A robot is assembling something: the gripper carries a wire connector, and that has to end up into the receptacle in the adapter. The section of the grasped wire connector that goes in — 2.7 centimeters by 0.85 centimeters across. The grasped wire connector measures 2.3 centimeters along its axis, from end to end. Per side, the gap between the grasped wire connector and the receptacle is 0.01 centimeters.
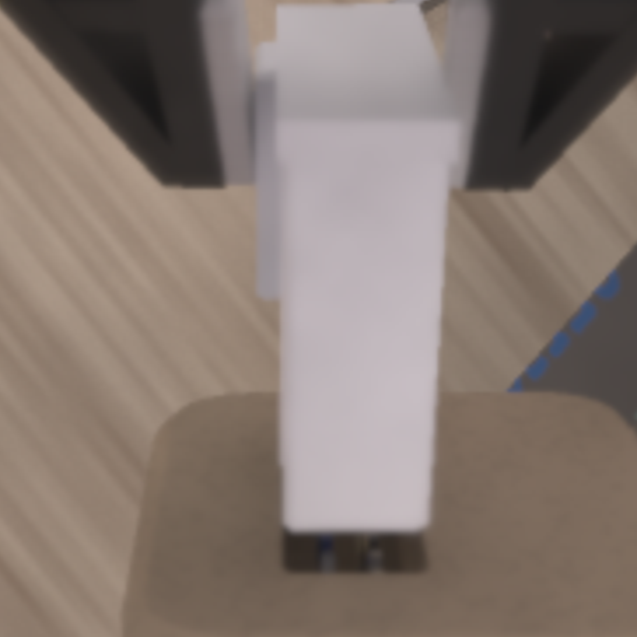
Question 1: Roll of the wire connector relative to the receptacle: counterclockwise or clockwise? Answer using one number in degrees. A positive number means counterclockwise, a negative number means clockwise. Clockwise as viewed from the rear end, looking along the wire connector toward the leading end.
0
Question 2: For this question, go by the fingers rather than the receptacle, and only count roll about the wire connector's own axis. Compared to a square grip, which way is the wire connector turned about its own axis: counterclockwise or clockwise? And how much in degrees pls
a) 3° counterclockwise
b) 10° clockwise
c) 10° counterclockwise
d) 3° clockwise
a
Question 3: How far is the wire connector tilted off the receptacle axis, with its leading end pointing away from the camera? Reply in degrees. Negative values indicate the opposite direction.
+4
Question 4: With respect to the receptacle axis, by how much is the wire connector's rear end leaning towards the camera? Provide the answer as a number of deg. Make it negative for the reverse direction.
+4
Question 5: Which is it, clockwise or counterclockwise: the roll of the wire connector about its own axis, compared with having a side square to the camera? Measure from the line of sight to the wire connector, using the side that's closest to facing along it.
counterclockwise
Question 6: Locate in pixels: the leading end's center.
x=347, y=435
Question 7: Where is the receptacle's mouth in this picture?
x=347, y=486
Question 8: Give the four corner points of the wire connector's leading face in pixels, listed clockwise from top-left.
x=281, y=356, x=399, y=356, x=428, y=532, x=283, y=533
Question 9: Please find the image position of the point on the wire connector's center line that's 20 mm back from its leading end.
x=355, y=111
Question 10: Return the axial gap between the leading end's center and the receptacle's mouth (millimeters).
3.5 mm
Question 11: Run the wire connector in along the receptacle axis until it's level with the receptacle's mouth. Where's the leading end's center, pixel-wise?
x=346, y=486
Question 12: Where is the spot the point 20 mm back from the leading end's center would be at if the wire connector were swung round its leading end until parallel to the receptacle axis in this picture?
x=354, y=106
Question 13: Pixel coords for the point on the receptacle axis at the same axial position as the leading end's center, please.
x=348, y=435
